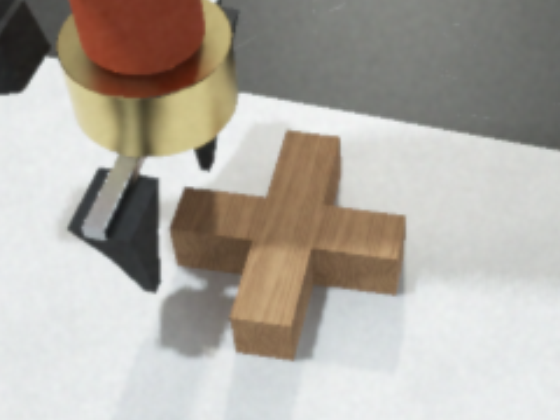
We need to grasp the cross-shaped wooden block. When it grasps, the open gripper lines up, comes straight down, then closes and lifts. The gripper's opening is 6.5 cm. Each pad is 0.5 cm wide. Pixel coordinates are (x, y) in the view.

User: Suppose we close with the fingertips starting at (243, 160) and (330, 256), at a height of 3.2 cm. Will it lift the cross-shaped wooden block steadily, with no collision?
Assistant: No
